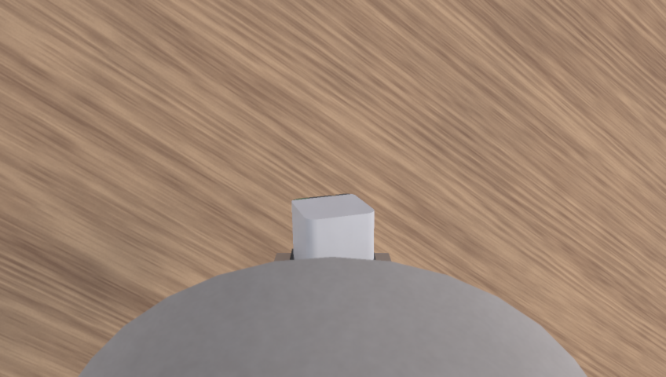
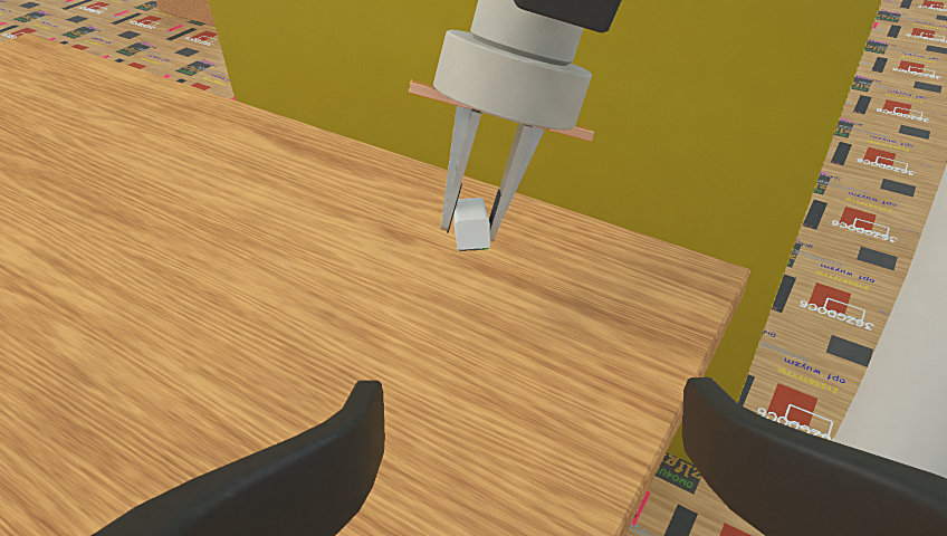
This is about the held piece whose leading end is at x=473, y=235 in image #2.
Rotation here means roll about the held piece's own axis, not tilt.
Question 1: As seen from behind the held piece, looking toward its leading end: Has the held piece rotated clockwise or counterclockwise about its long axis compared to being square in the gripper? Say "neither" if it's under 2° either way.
clockwise
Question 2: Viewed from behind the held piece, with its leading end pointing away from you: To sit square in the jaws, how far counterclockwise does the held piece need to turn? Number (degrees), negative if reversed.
18
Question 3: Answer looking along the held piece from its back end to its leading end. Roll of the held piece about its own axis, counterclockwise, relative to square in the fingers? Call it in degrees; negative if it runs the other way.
-18
